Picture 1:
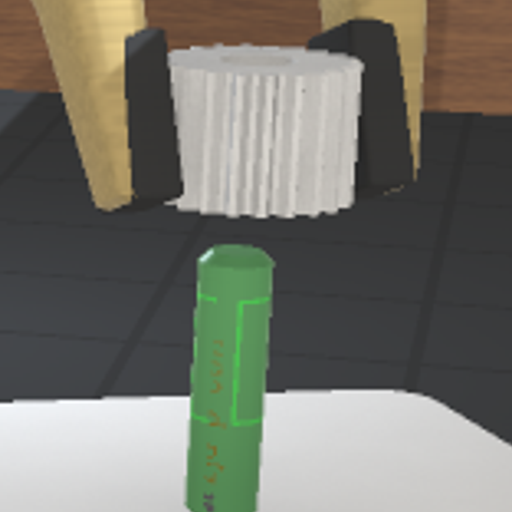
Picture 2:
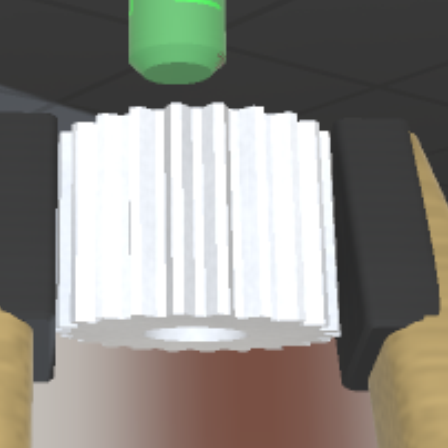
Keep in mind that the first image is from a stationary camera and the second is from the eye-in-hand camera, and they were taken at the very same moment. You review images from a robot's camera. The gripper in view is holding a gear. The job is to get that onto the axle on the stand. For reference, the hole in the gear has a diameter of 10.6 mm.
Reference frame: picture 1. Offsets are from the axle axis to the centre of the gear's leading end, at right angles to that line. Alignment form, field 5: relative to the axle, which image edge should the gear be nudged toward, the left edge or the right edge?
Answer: Left edge
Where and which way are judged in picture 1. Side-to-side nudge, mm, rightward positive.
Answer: -1 mm
